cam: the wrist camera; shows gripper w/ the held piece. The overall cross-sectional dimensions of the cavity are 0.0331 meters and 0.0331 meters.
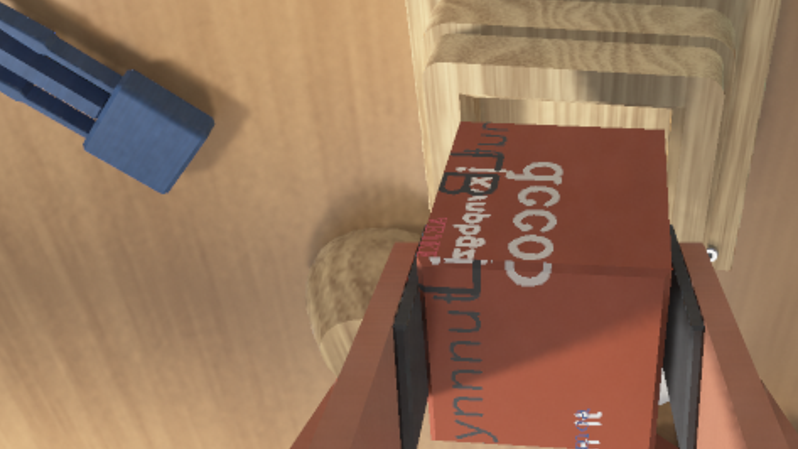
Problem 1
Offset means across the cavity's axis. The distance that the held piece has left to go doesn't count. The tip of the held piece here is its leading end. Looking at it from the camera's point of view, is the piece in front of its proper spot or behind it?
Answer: front
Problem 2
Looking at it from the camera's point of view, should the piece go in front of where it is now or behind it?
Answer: behind
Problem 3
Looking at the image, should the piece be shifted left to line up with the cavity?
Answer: No
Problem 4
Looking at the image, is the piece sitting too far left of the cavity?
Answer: Yes
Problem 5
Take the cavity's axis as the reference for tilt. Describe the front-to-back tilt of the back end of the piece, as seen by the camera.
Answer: Leaning toward the camera
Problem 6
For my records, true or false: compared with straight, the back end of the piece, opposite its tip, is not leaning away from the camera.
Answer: True
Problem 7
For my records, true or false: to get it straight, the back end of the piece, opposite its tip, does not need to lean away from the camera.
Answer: False
